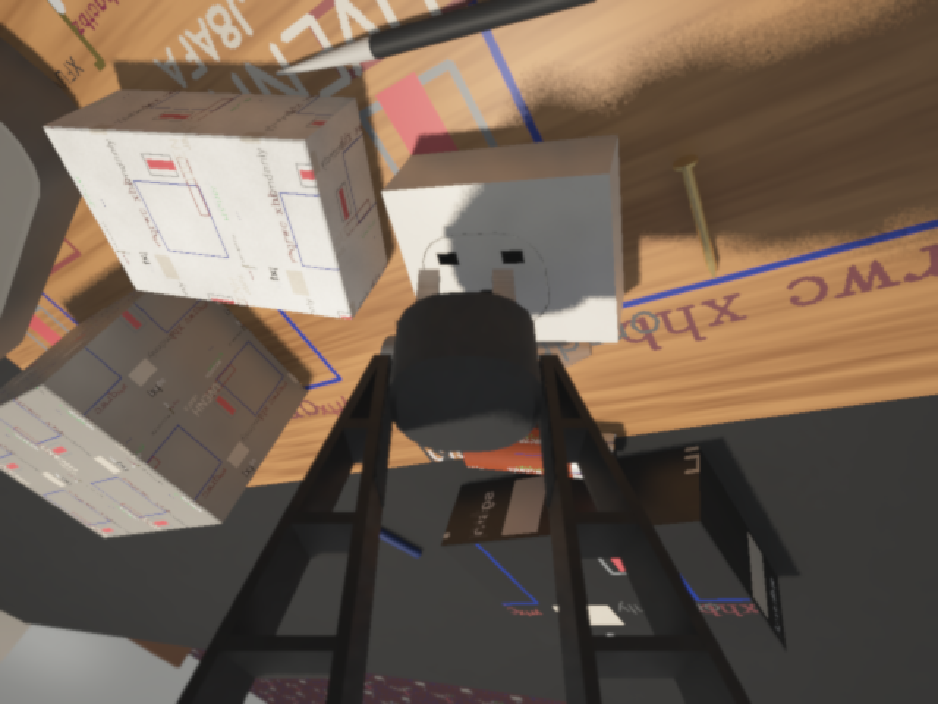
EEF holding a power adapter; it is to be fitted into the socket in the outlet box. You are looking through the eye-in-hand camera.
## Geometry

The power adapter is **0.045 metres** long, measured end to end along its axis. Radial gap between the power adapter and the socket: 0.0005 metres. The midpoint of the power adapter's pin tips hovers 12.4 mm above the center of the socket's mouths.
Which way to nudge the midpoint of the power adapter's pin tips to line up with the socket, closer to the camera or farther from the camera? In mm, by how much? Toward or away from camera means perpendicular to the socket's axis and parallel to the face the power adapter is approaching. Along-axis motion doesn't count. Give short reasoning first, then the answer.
Tip at [466, 296], socket at [485, 282]
Gap along the axis ≈ 12.4 mm
Pushed straight in, it lands at [476, 273]
Its miss has a component of 4.3 px closer to the camera
Scale that way ≈ 2.38 px/mm
Offset = 4.3 / 2.38 = 1.8 mm
Answer: 1.8 mm farther

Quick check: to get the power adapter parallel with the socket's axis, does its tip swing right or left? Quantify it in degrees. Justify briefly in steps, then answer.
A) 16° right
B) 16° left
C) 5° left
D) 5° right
Tip at [466, 296]
30 mm back along its center line: [465, 370]
If it were straight, that would be at [436, 361]
The difference has a component of 30.5 px right
At about 3.6 px/mm, that's 30.5 / 3.6 = 8.5 mm
Its tail end leans asin(8.5 / 30) = 16° that way, so its tip points left
Answer: A

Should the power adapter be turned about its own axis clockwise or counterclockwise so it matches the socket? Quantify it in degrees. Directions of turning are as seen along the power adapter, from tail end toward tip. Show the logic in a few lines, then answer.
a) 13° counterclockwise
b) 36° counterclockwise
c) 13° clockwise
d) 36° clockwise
Across its tip, its midline runs from [421, 296] to [511, 296]
Matched to the socket, that would run from [422, 303] to [510, 288]
So it's rolled about 13° clockwise
Answer: a
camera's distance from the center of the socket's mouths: 18.7 cm
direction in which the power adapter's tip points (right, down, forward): [0.00, -0.75, 0.66]
